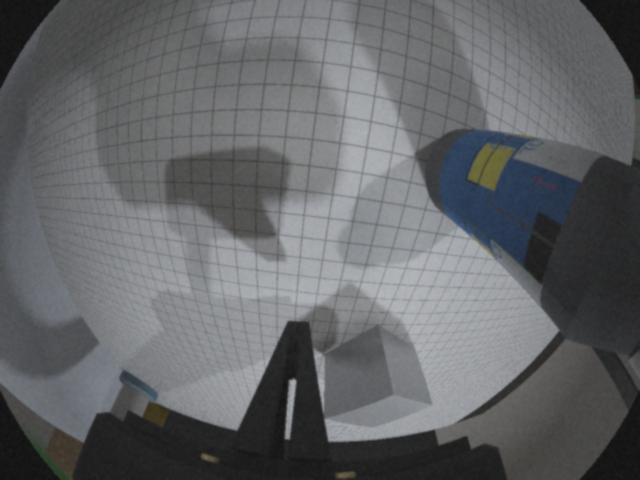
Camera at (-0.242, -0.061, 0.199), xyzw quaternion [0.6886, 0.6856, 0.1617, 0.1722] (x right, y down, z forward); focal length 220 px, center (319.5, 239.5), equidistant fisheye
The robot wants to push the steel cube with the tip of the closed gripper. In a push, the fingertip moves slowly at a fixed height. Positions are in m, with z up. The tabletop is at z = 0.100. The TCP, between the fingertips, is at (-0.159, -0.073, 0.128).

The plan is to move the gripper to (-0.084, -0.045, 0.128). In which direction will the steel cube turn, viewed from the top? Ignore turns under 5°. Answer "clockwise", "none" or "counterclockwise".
counterclockwise

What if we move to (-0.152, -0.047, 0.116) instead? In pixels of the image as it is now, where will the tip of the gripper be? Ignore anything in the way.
(348, 315)
